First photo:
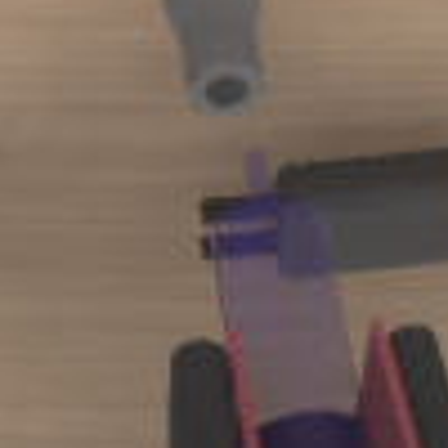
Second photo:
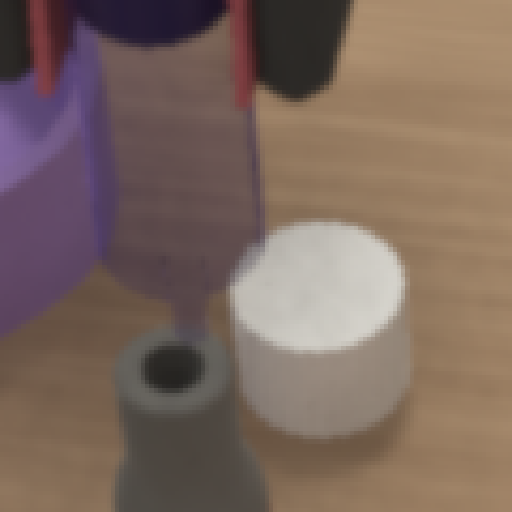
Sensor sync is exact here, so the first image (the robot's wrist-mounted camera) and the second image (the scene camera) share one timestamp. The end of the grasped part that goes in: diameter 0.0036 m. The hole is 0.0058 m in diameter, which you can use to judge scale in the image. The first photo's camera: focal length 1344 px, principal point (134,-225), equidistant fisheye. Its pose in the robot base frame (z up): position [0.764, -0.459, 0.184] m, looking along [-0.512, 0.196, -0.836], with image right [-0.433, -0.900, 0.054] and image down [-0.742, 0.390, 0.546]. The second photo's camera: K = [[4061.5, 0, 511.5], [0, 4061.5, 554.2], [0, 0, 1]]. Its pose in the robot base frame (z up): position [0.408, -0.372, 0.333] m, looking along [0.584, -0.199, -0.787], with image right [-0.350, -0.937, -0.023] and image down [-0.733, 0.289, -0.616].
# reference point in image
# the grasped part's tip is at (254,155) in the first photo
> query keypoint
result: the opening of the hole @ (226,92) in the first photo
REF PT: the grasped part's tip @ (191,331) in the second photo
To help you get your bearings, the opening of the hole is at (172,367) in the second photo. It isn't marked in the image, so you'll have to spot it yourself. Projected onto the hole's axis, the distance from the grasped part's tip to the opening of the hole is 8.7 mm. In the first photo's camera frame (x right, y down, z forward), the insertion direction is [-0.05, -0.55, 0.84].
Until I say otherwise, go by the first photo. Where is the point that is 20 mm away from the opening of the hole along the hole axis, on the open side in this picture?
(243,210)

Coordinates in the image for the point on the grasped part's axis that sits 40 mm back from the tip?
(301,426)

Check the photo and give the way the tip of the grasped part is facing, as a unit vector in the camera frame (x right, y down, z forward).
[-0.07, -0.56, 0.82]

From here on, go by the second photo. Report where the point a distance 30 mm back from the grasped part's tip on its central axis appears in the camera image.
(165,90)

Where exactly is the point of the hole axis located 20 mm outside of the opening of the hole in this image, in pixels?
(151,213)

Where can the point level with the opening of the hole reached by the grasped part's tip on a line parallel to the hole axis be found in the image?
(200,396)

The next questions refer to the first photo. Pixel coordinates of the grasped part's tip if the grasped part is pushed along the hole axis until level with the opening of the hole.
(246,107)

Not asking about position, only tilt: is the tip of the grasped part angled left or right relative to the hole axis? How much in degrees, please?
Left, 1 deg

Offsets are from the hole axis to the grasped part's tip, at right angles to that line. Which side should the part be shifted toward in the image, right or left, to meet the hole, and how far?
Left, 2.4 mm

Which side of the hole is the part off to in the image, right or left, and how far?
Right, 2.4 mm

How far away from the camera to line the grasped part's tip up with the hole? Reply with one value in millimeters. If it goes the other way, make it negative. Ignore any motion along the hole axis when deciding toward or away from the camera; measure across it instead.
-3.6

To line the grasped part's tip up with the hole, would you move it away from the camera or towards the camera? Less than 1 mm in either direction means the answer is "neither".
Towards

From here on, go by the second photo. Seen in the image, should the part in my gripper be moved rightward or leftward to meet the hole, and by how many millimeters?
Leftward, 2.0 mm

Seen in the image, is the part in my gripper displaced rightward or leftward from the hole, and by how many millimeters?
Rightward, 2.0 mm

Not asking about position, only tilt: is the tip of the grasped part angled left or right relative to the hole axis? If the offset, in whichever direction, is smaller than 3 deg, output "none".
none
